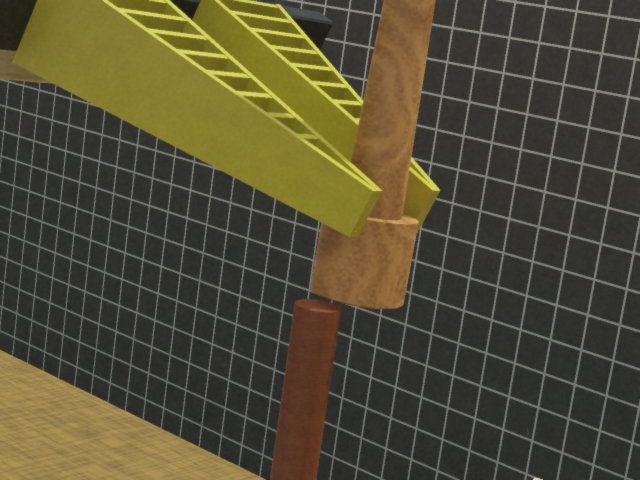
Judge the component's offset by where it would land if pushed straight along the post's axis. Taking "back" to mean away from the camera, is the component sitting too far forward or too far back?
too far back
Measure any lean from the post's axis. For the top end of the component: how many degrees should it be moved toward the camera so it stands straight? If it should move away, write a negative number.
+2°
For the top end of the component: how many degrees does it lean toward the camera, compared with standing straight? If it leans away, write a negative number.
-2°
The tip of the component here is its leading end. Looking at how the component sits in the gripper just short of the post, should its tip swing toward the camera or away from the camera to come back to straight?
Its tip should swing 2° away from the camera.
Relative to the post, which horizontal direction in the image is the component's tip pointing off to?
Left
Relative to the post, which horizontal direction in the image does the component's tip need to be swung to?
Right
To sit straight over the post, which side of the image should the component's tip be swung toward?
Right
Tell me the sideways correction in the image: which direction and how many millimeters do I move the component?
Left, 6.8 mm
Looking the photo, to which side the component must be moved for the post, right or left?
Left
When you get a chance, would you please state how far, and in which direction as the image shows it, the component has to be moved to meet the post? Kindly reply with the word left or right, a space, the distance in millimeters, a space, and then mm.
left 6.8 mm
